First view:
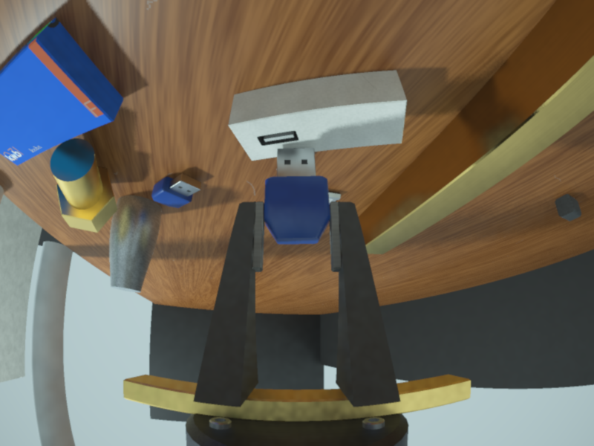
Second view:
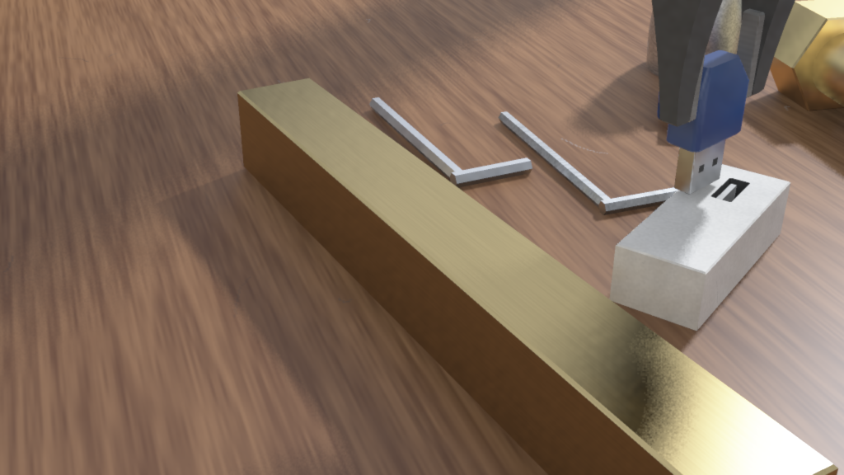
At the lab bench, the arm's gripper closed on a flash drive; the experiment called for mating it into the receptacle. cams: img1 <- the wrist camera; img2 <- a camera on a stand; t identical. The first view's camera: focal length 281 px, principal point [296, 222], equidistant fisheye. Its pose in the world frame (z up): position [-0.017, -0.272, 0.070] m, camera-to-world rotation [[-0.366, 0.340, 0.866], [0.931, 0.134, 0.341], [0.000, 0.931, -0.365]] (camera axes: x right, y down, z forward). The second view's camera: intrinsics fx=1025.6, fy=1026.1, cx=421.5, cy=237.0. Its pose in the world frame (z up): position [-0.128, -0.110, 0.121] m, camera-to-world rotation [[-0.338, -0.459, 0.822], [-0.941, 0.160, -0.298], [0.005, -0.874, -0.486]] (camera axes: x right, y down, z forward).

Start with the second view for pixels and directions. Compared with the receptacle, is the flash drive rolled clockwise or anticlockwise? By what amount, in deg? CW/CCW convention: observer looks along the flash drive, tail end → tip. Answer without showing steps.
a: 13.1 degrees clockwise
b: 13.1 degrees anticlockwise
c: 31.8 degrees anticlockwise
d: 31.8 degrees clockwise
a

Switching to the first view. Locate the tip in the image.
[295, 151]

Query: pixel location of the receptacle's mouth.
[277, 138]

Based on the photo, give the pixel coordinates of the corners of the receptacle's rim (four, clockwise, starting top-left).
[256, 136], [295, 130], [299, 140], [261, 146]

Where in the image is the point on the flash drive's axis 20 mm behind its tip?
[296, 206]

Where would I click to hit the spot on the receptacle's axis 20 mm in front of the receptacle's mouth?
[275, 194]

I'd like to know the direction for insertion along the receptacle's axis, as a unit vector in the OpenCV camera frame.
[0.00, -0.93, 0.36]

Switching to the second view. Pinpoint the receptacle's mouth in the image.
[730, 189]

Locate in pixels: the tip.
[696, 183]

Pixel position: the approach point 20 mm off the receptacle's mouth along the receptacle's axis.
[744, 109]

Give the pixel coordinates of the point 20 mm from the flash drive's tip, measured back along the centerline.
[708, 104]

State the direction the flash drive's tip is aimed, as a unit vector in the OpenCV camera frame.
[0.01, 0.87, 0.50]

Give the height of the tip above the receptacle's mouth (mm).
1.2

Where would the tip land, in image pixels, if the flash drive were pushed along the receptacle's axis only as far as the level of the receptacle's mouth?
[696, 188]

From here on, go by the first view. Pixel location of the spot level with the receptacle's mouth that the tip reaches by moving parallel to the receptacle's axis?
[295, 148]

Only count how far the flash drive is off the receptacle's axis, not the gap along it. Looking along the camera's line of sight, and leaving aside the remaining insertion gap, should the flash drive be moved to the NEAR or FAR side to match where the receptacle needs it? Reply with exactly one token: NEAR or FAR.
NEAR

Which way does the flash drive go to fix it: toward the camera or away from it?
Toward the camera, 5.4 mm.

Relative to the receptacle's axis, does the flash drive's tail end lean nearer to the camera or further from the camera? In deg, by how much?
0.3 degrees nearer
